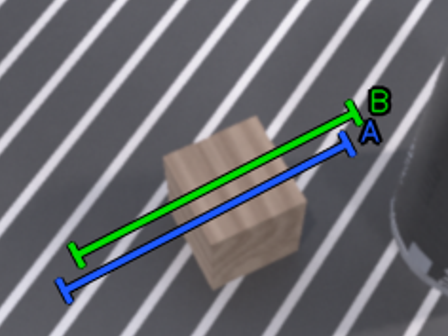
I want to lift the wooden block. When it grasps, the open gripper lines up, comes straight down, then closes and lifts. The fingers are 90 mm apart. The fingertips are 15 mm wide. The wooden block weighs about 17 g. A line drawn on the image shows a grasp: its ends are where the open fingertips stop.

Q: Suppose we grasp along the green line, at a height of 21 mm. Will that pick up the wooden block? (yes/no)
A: yes
